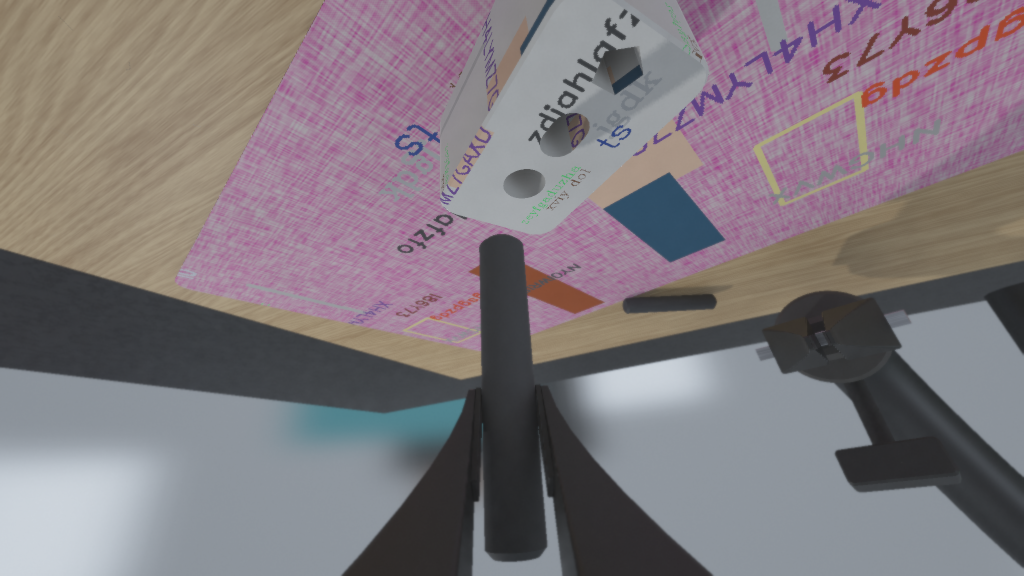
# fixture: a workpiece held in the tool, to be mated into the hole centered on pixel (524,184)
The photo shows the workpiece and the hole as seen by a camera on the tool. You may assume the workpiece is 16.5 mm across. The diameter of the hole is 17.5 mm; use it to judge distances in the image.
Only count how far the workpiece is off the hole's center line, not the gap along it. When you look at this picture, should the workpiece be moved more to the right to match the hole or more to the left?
right
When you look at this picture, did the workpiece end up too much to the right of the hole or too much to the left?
left
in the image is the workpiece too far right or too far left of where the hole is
too far left
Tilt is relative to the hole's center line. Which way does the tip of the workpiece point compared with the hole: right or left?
Right
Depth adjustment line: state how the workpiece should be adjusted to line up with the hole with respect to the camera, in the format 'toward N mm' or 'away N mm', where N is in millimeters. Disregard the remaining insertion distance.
away 1.7 mm
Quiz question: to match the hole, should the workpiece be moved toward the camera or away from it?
Away from it
